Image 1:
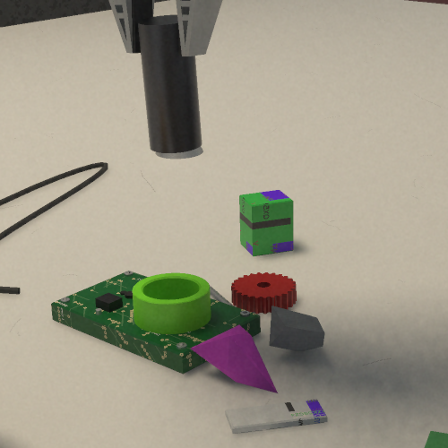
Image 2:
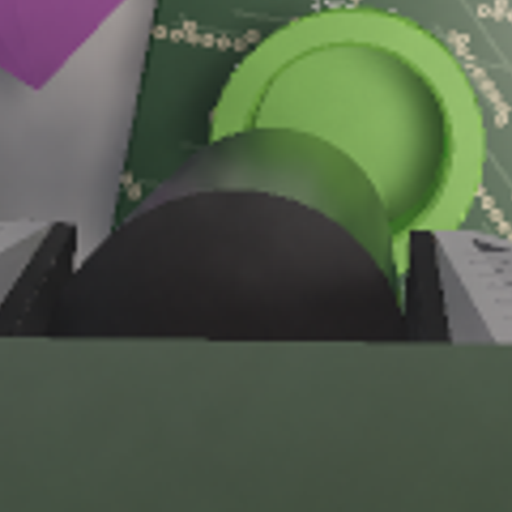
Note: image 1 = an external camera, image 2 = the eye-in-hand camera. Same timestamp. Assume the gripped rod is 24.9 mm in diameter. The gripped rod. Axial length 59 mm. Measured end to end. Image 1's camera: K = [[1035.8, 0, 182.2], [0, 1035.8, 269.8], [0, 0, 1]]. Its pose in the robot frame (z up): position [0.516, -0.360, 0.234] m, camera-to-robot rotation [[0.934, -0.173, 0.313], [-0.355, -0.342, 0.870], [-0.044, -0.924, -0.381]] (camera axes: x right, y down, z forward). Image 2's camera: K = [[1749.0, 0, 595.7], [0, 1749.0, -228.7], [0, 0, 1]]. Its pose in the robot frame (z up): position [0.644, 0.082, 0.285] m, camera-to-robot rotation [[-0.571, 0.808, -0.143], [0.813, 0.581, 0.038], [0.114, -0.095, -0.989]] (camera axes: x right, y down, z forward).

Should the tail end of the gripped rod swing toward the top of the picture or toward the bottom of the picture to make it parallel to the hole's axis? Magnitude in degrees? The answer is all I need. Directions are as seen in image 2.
Down, 2°
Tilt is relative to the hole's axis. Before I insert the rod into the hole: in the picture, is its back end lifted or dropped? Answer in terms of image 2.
Lifted
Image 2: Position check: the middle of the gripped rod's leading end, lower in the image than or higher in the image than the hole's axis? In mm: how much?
Lower, 2 mm
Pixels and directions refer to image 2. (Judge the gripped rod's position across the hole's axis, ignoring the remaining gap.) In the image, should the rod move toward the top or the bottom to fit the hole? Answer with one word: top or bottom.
top
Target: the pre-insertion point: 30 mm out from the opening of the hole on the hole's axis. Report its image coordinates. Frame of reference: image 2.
[341, 176]
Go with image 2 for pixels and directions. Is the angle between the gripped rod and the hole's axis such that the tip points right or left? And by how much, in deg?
Left, 1°
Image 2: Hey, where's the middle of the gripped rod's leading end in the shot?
[267, 252]
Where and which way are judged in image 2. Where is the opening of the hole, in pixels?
[347, 148]
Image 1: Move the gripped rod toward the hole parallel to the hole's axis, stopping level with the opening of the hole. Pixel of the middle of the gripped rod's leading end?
[182, 288]
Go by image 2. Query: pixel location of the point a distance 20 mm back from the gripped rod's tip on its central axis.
[256, 284]
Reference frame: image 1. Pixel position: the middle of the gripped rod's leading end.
[176, 145]
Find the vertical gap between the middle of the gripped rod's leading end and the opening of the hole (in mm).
74 mm
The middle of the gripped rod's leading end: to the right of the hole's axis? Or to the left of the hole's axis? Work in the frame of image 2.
Left
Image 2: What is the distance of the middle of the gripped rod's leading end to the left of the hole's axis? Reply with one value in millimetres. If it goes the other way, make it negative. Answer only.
6
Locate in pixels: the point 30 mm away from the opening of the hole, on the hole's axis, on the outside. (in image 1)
[168, 231]
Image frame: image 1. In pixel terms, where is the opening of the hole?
[171, 287]
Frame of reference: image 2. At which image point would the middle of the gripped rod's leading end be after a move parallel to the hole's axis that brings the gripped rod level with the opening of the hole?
[304, 160]
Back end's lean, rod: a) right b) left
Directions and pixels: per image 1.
b
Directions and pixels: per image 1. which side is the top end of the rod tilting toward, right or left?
left
